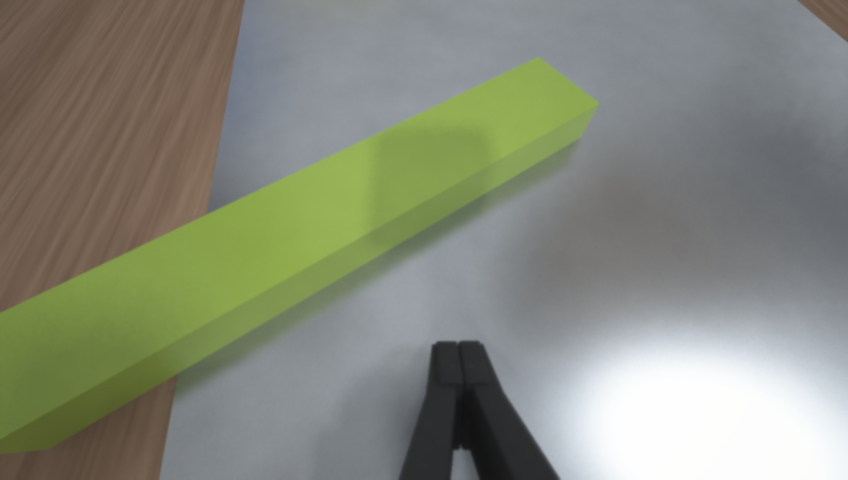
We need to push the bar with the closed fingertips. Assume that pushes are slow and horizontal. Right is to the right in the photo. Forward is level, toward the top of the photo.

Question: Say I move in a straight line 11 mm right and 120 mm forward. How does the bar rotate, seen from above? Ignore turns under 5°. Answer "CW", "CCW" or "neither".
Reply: CCW

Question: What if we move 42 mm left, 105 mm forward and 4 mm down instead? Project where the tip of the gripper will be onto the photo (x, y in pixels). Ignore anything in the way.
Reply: (354, 128)
